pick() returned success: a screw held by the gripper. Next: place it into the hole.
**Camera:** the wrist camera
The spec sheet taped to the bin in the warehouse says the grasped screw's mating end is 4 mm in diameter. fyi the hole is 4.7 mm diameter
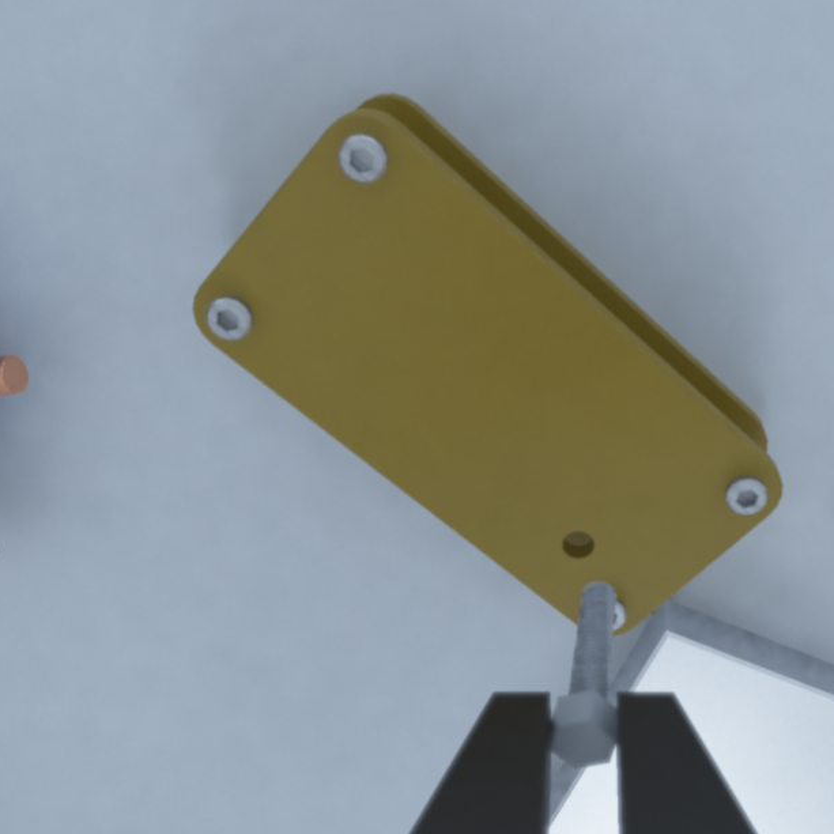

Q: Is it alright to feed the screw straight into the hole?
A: Not yet. Swing the screw's back end 4° right, pivoting on its tip. Shift the screw 2.9 mm left and 11.0 mm farther from the camera. Then push it straight in.
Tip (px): x=599, y=594
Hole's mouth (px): x=578, y=544
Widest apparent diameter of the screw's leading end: 34 px
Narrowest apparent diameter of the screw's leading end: 28 px
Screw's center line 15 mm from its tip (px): x=589, y=681
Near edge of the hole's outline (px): x=578, y=531
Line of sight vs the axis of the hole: 33°
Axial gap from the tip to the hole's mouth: 27.2 mm
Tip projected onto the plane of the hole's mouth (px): x=599, y=479
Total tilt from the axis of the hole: 4°
